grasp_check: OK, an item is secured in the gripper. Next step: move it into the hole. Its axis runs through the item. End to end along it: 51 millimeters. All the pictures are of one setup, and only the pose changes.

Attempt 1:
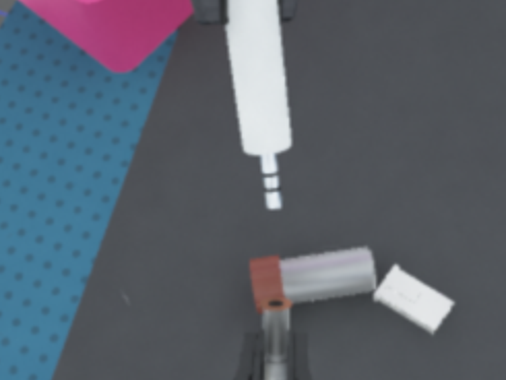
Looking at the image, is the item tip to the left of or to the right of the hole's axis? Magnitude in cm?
0.00 cm
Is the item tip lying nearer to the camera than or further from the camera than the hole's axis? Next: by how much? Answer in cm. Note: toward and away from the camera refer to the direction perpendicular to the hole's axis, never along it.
0.00 cm

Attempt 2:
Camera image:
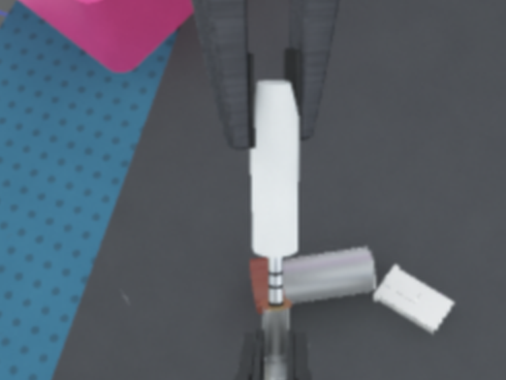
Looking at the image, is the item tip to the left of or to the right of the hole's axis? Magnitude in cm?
0.00 cm
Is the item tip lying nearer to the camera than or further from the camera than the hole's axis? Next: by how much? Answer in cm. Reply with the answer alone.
0.00 cm

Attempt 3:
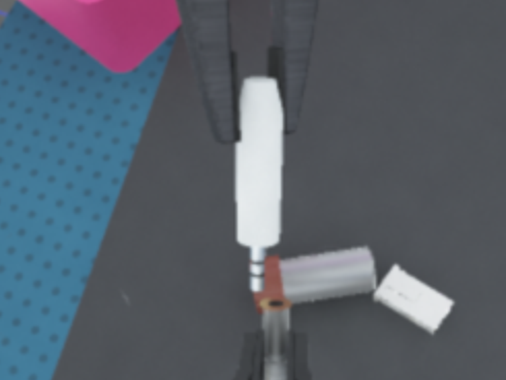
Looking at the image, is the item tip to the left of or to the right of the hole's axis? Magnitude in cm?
Left, 0.46 cm
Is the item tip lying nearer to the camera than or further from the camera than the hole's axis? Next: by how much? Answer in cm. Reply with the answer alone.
Further, 0.81 cm

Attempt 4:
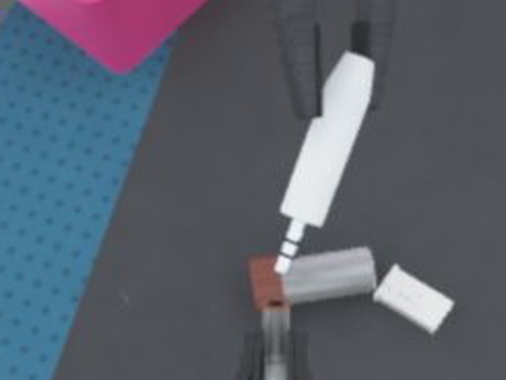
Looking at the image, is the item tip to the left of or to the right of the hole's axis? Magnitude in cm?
Right, 0.13 cm
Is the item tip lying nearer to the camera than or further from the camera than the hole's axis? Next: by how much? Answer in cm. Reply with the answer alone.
Further, 0.02 cm

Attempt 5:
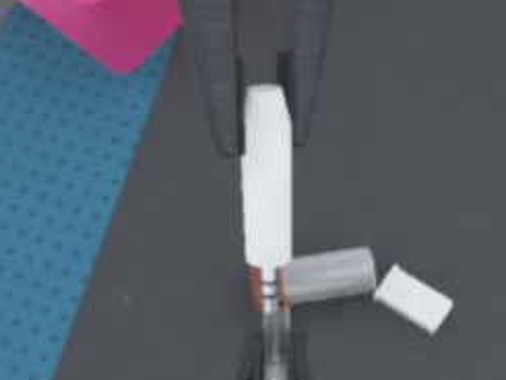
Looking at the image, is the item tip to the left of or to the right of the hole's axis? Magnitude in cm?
Left, 0.14 cm
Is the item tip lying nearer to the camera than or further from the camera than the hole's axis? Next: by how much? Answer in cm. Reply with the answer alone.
Nearer, 0.50 cm

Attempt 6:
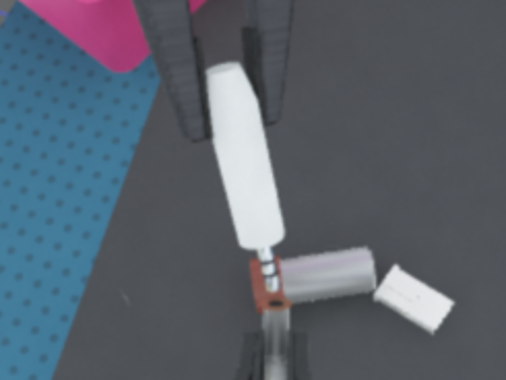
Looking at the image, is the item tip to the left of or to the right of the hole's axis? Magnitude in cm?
Left, 0.05 cm
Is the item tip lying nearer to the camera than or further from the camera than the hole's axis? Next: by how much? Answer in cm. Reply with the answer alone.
Nearer, 0.37 cm

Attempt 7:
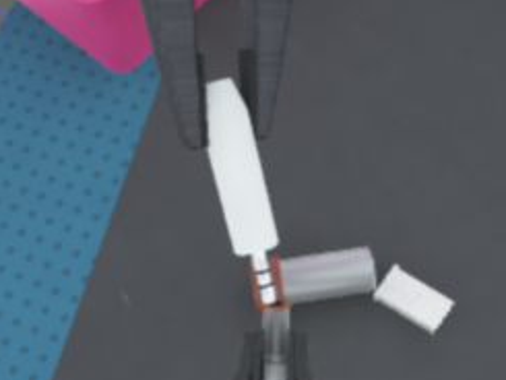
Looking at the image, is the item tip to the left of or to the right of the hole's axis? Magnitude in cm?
Left, 0.14 cm
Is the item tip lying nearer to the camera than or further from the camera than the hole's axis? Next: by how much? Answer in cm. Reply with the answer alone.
Nearer, 0.31 cm

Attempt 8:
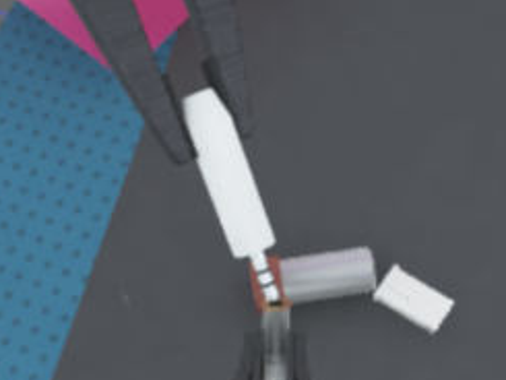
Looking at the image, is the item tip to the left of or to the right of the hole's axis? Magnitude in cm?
Left, 0.05 cm
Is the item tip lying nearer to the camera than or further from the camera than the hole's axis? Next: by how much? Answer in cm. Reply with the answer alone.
Further, 0.09 cm
